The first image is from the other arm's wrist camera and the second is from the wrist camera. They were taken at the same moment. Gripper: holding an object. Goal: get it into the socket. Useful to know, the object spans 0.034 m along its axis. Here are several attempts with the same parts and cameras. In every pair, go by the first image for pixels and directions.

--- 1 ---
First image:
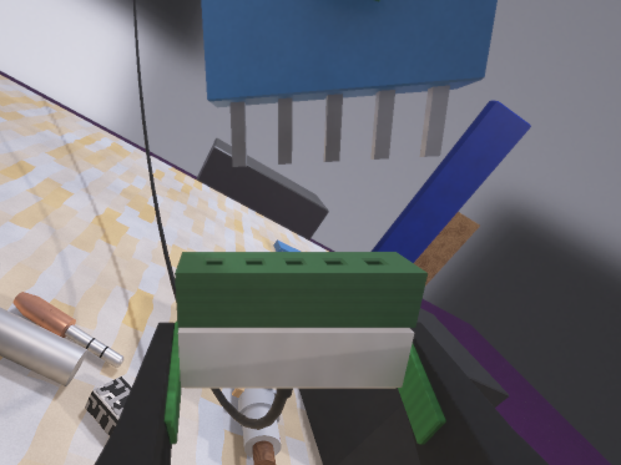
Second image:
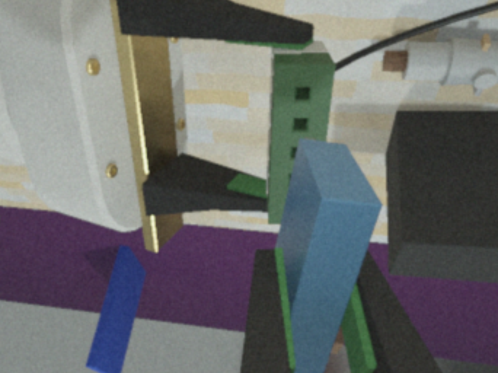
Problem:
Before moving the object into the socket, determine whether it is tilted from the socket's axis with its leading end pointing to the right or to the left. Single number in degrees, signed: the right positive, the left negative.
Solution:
4
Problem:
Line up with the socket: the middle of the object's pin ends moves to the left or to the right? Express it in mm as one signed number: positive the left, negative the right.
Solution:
5.0
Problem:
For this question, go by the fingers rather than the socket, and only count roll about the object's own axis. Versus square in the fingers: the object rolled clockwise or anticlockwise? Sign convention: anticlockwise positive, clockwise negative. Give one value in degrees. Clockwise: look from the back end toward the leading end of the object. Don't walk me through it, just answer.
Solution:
-8
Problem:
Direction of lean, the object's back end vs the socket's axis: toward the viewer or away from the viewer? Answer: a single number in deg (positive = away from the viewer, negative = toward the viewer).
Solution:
2
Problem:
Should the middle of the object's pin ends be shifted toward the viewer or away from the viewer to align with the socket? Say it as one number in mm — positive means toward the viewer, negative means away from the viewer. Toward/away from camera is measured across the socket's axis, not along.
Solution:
-1.0

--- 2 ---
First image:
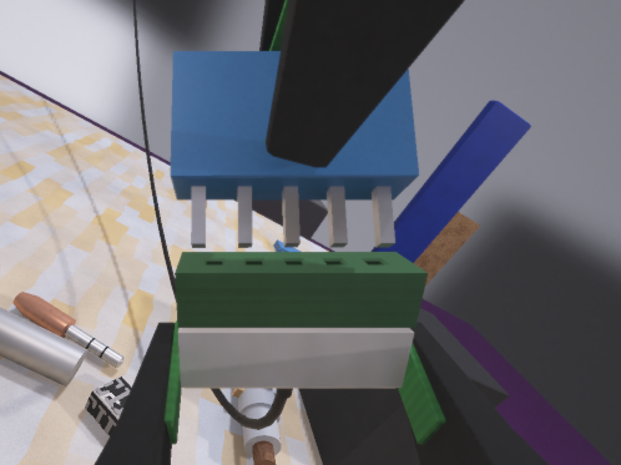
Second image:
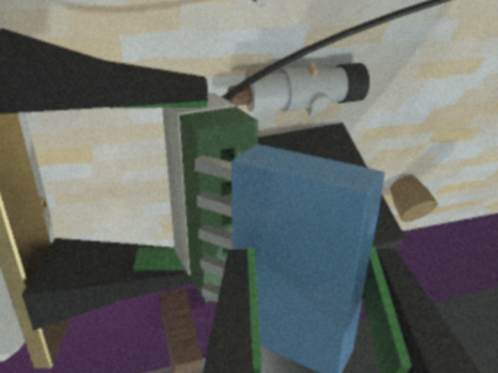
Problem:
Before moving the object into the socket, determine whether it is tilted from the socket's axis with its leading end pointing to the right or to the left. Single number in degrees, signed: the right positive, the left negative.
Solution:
6
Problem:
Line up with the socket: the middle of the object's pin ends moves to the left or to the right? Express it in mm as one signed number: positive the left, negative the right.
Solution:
-0.7
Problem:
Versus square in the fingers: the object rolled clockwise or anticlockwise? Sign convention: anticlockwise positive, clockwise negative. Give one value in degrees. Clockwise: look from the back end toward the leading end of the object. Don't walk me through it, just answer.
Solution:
0
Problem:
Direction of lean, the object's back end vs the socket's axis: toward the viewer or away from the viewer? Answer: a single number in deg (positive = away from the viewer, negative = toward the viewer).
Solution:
33
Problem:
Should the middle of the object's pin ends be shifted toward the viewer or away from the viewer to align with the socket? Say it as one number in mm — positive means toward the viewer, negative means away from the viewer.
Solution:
-9.3
